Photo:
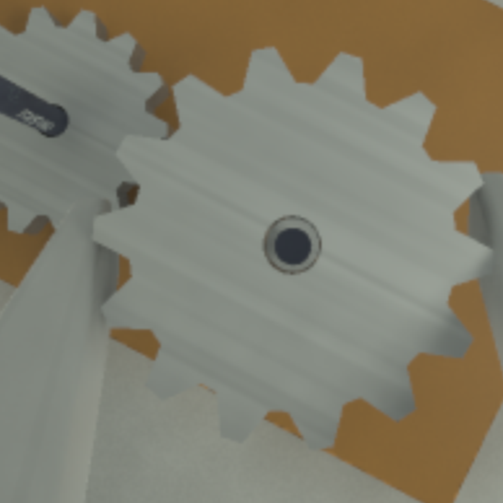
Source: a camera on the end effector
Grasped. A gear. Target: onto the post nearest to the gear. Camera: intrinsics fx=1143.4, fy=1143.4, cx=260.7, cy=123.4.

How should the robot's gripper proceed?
It's lined up and straight, so slide it straight on.
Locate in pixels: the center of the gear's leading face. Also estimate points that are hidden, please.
(292, 244)
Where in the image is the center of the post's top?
(293, 246)
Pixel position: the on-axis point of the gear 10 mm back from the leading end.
(292, 244)
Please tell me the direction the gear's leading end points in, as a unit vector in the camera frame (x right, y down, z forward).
[0.03, 0.10, 0.99]
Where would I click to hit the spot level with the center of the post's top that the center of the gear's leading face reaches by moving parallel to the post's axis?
(293, 244)
